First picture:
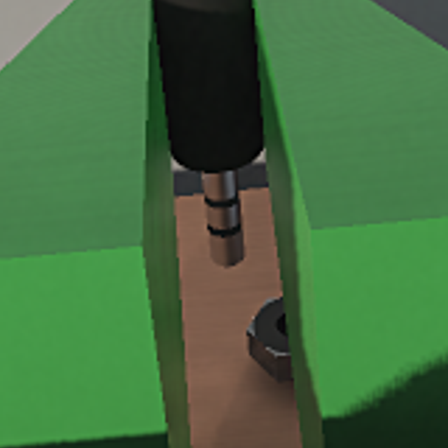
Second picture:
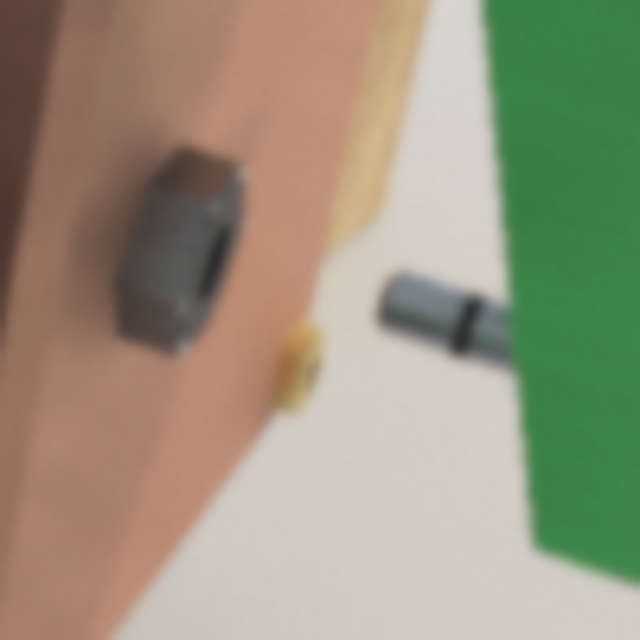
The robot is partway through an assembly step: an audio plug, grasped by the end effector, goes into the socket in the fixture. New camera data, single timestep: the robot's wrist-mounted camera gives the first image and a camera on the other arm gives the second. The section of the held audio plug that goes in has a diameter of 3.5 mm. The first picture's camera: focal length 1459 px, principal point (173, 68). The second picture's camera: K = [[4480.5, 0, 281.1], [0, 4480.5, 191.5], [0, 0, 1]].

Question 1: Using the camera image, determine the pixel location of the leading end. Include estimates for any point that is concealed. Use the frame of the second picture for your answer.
(382, 298)
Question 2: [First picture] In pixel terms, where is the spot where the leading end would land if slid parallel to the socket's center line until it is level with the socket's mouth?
(233, 315)
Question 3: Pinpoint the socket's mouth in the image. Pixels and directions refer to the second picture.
(213, 262)
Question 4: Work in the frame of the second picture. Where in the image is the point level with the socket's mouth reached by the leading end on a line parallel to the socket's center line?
(245, 253)
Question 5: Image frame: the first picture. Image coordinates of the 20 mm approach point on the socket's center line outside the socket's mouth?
(285, 164)
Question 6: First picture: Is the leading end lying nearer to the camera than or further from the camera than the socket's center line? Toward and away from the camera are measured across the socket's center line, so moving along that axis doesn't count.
Further
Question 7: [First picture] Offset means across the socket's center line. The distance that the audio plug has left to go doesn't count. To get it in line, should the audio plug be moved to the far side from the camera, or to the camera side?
To the camera side, 2 mm.
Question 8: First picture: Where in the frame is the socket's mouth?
(296, 324)
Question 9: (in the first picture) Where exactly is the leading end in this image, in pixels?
(228, 259)
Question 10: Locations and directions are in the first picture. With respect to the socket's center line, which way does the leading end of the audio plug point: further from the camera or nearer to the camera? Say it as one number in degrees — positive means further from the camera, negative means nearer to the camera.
0.0
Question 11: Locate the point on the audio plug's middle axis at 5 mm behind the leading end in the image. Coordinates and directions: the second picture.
(476, 329)
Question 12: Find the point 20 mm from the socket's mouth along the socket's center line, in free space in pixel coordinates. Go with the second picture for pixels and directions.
(598, 389)
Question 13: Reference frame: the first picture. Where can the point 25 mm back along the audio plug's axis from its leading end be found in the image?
(207, 47)
